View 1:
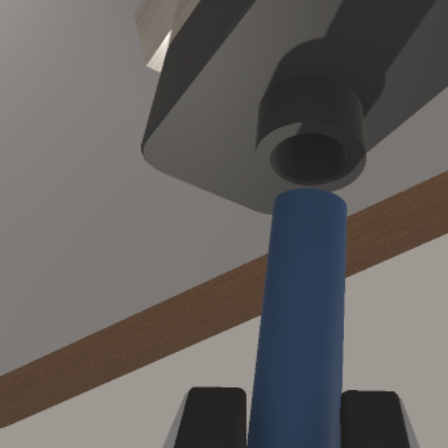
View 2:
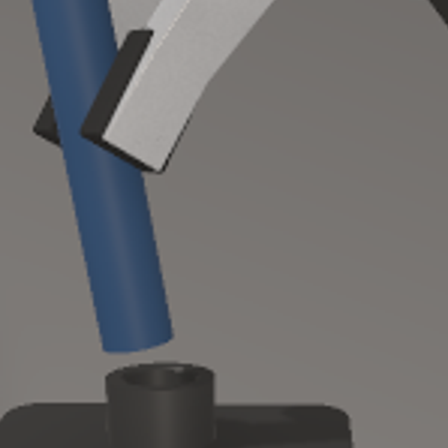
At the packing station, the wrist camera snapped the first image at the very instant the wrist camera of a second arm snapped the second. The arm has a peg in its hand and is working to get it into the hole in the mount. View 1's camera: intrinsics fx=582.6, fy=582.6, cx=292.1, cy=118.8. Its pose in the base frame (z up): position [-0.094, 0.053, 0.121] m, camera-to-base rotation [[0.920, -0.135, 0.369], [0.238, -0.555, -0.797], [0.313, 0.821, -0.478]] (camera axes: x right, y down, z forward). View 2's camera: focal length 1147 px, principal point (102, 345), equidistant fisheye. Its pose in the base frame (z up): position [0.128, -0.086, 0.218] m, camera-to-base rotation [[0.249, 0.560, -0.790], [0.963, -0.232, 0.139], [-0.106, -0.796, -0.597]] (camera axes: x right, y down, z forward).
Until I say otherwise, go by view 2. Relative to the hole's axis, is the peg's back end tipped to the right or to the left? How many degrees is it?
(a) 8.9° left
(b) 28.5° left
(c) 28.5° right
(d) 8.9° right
a
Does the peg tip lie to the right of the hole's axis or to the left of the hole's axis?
Left
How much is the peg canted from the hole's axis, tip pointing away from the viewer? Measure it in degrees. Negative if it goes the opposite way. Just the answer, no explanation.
0.7
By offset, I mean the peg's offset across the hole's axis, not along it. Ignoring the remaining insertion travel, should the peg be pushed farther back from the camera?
Yes.
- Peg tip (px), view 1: (310, 206)
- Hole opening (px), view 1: (310, 160)
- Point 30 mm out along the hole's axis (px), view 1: (310, 301)
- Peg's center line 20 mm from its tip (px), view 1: (303, 308)
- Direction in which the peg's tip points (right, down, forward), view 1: [0.08, -0.81, 0.59]
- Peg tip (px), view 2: (138, 342)
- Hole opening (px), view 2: (160, 376)
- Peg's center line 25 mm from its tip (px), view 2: (113, 219)
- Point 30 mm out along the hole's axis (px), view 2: (155, 228)
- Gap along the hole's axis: 7.7 mm
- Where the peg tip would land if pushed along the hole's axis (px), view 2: (139, 379)
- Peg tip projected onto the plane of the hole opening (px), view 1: (310, 175)
